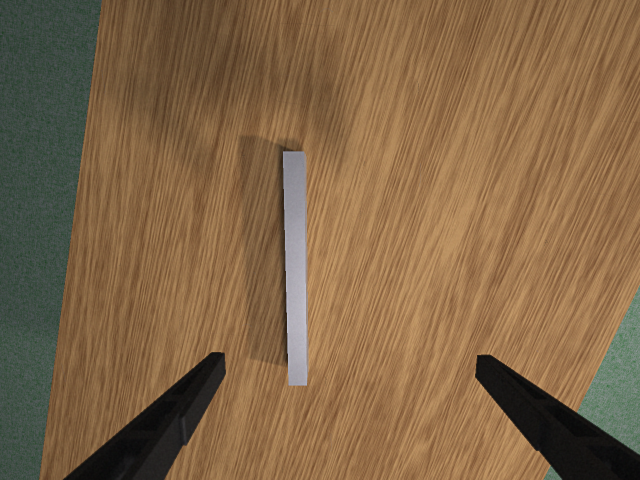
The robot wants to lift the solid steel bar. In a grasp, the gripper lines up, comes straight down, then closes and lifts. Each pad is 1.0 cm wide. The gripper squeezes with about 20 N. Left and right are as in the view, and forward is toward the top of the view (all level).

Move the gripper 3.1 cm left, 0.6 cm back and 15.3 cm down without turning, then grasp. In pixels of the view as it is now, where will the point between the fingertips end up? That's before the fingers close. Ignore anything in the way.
[302, 271]

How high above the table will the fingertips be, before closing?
1.1 cm

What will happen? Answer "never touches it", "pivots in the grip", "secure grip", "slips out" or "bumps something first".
secure grip
